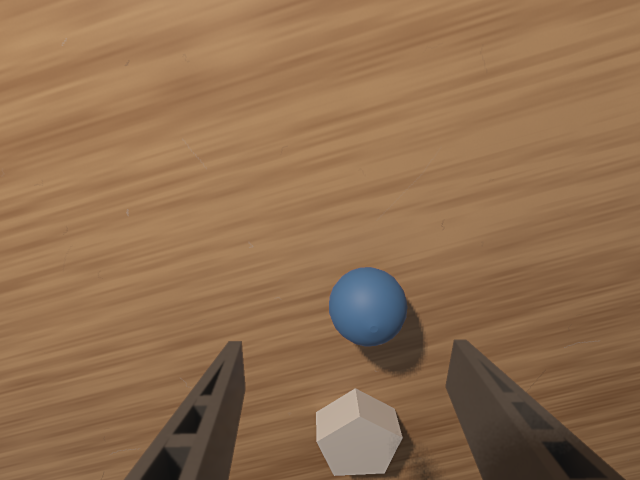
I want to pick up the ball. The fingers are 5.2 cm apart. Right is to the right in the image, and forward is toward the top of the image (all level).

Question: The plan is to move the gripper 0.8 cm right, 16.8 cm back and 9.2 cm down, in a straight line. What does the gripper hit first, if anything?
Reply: Nothing
